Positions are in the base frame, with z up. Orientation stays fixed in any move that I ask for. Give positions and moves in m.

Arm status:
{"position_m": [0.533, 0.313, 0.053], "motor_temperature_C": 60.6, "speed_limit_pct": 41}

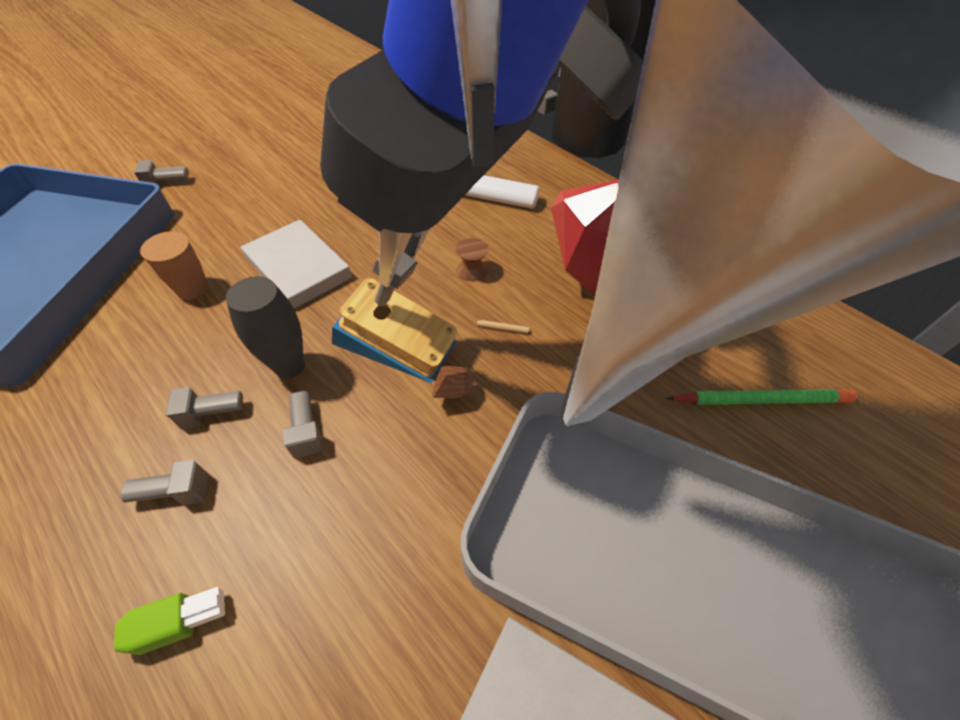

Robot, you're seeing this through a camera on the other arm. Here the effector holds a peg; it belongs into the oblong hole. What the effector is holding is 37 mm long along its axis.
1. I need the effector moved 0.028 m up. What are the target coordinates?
[0.533, 0.313, 0.081]
